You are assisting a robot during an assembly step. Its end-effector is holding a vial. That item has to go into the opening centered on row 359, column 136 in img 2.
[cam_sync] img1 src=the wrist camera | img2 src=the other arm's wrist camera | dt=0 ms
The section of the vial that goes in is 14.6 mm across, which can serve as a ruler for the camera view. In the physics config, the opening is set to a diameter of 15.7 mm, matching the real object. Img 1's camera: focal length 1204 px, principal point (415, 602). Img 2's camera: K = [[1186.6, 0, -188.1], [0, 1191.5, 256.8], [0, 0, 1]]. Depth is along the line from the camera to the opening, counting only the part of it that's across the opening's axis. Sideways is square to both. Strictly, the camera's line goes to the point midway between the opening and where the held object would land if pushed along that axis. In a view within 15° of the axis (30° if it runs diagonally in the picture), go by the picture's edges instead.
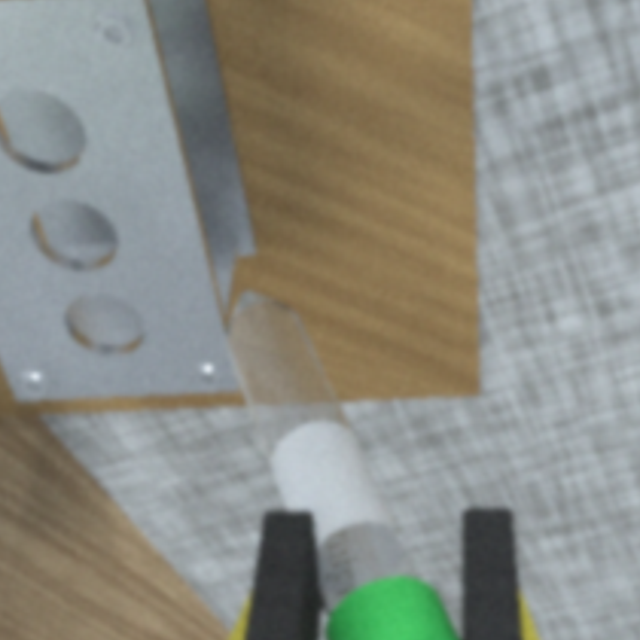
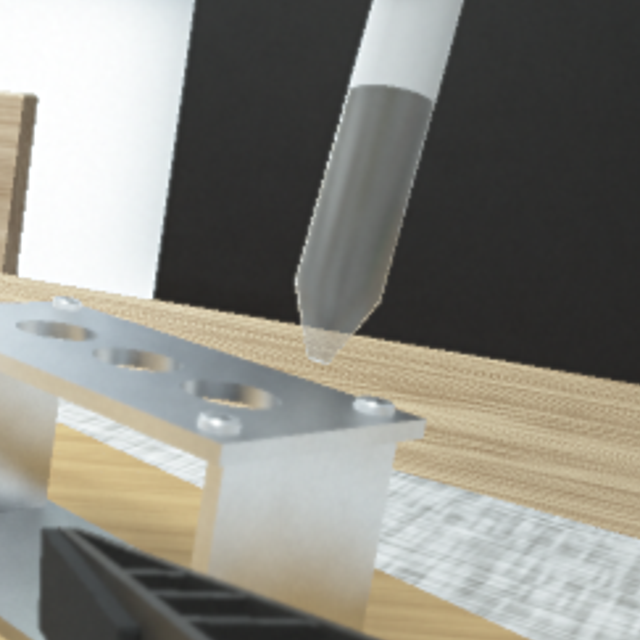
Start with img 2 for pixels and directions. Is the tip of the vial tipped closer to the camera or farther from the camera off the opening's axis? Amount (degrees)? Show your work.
If it were straight, the vial would be seen about 79° from end-on
It's seen about 97° from end-on
Its tail end leans 97 - 79 = 18° farther from the camera, so its tip points closer to the camera
So: Closer, 18°
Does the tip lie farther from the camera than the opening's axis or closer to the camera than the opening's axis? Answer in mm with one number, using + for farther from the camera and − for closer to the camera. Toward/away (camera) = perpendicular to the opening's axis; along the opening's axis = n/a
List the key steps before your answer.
Img 2: tip at (317, 360), opening at (136, 359)
Img 1: tip at (248, 299), opening at (74, 236)
Let g be the gap along the axis, d the offset away from img 2's camera, and s the offset to the right in img 2
s ≈ 30.0 mm
In img 2 it looks 4.6 mm out along the axis: 0.98 g + 0.22 d - 0.02 s = 4.6
In img 1 it looks 0.5 mm out along the axis: 0.64 g - 0.71 d + 0.3 s = 0.5
Solving: g = 2.2 mm, d = 13.9 mm
So: 13.9
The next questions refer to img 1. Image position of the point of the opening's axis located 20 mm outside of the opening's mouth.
(54, 309)
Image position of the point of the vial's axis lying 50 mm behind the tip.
(315, 459)
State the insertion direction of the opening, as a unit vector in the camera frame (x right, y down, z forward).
[0.00, -0.81, 0.59]
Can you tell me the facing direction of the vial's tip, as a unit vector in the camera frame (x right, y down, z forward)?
[-0.31, -0.69, 0.66]
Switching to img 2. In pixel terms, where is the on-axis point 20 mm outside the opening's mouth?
(152, 247)
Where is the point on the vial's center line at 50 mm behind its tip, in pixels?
(390, 98)
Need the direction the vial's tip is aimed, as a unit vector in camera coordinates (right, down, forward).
[-0.31, 0.95, -0.09]
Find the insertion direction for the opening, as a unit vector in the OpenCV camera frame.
[-0.09, 0.98, 0.17]
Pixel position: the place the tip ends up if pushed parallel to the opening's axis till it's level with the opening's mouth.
(315, 372)
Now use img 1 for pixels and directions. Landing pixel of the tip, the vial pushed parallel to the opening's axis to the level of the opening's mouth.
(249, 292)
